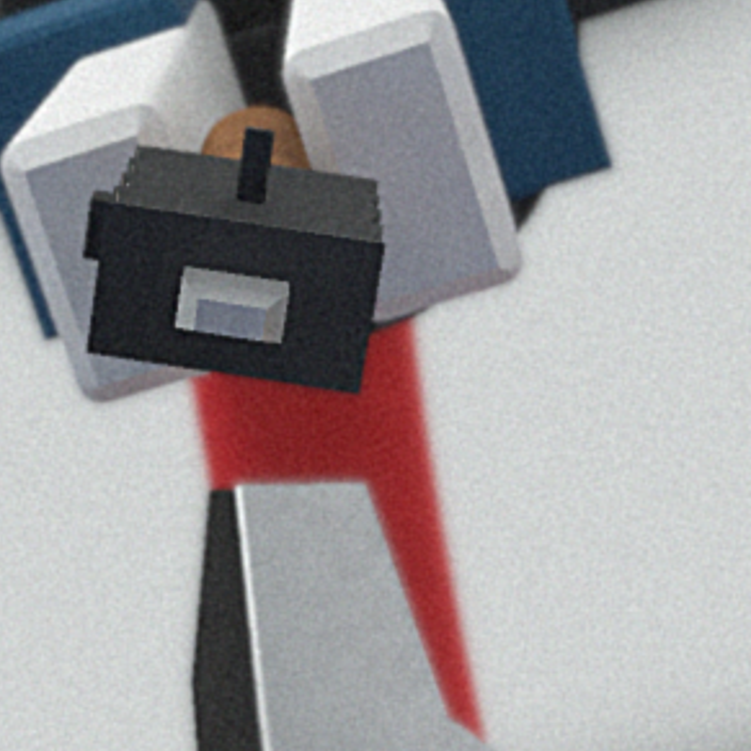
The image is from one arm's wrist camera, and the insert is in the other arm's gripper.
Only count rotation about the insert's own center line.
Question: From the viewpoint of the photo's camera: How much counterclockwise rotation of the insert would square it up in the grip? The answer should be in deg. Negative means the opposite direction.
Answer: 26.3
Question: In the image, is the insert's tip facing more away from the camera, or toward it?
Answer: Toward
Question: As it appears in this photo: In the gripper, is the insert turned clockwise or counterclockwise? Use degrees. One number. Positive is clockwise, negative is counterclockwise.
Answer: 26.3
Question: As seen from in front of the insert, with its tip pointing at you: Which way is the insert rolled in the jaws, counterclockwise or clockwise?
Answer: Clockwise
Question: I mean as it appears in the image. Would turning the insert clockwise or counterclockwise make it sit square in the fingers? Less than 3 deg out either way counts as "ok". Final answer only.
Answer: Counterclockwise
